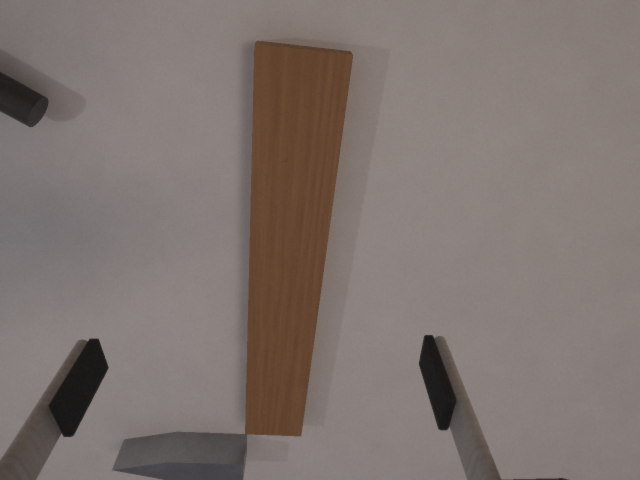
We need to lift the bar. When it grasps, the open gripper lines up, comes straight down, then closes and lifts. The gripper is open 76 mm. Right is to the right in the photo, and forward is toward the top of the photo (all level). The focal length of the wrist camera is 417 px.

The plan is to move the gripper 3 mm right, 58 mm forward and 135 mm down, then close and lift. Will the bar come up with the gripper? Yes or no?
No

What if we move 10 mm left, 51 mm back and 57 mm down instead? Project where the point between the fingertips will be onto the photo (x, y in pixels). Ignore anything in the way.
[260, 337]

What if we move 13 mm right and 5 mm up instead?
[321, 366]

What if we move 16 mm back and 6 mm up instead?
[267, 417]

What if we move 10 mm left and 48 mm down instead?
[248, 246]
